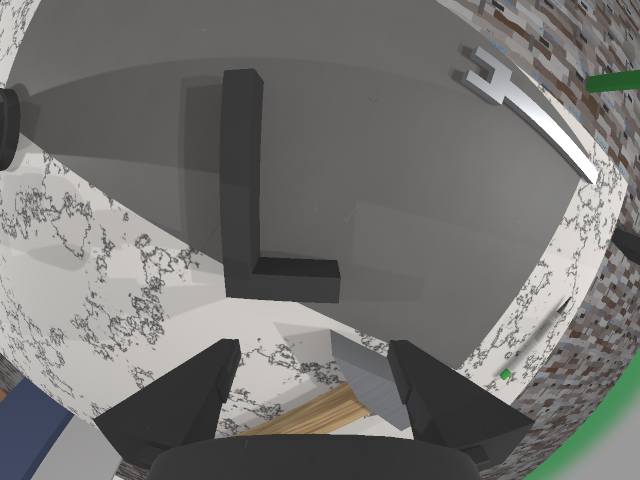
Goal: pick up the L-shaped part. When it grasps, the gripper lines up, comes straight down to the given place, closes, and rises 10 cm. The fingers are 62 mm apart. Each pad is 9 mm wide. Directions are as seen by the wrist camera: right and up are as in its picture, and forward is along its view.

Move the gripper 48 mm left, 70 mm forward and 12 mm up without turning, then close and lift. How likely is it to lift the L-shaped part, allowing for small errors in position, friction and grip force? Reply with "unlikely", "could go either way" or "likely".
unlikely

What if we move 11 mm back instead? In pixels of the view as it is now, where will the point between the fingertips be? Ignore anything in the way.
[313, 361]

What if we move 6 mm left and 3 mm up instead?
[299, 344]

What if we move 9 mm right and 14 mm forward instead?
[333, 338]

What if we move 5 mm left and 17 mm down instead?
[303, 384]
